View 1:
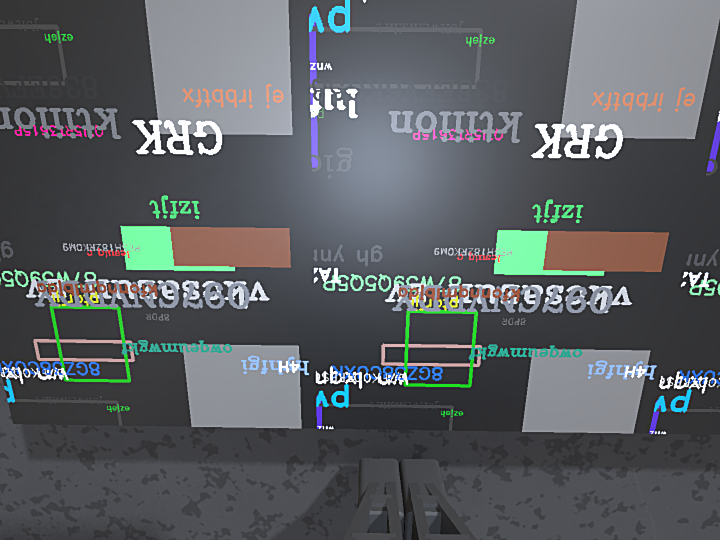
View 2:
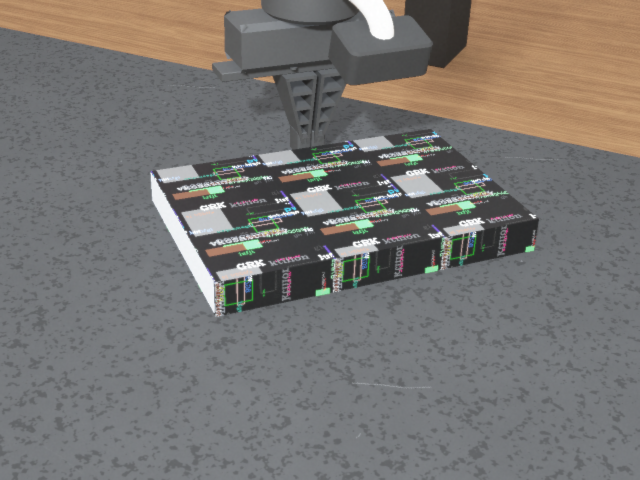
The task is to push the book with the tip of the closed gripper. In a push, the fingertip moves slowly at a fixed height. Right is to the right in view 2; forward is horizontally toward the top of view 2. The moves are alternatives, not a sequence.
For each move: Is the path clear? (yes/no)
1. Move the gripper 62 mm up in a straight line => yes
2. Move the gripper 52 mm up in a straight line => yes
